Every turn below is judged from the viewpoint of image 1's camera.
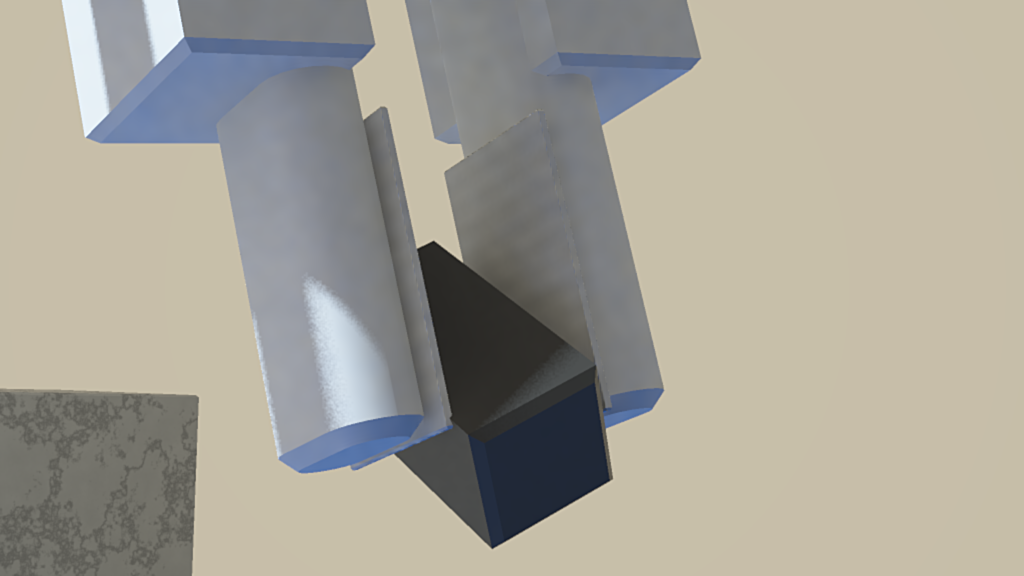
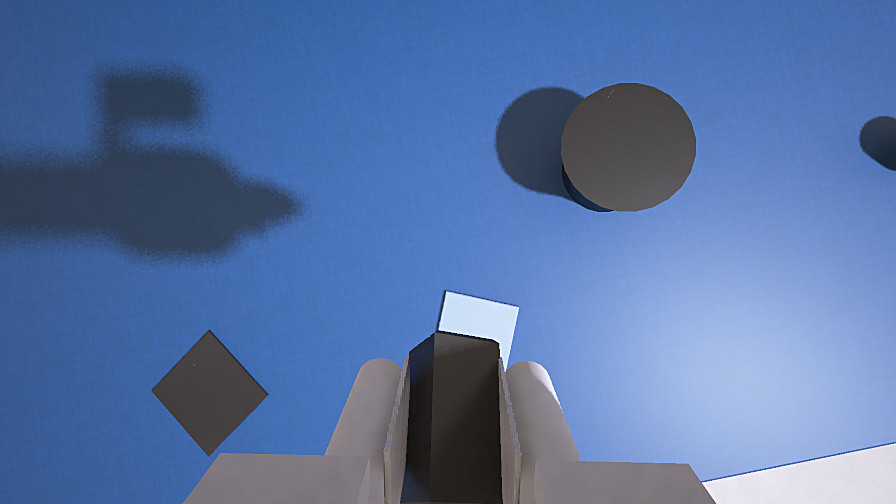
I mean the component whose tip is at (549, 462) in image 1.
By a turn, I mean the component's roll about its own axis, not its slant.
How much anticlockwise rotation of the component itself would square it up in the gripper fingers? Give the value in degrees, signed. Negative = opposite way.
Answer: -25
